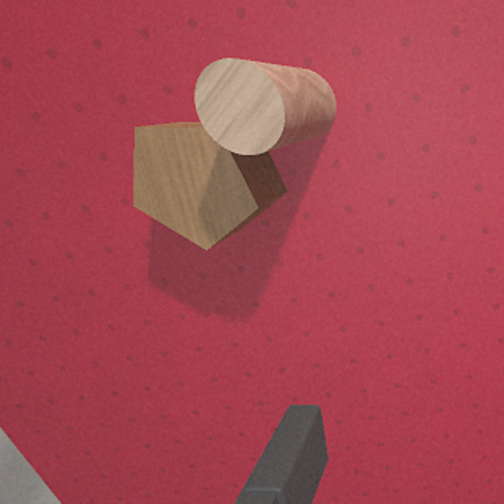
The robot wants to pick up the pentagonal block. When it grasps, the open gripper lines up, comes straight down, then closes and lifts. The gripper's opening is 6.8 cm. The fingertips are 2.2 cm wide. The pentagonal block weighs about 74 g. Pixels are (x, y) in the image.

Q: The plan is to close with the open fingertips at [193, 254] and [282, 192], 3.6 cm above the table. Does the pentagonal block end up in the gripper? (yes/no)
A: yes
